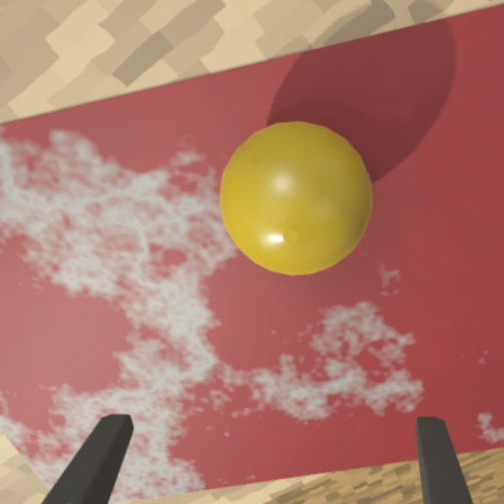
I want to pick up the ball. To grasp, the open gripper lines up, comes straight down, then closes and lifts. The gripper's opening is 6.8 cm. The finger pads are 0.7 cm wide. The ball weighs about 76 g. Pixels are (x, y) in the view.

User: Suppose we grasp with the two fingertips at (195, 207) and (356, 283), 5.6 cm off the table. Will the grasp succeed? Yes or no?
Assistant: No
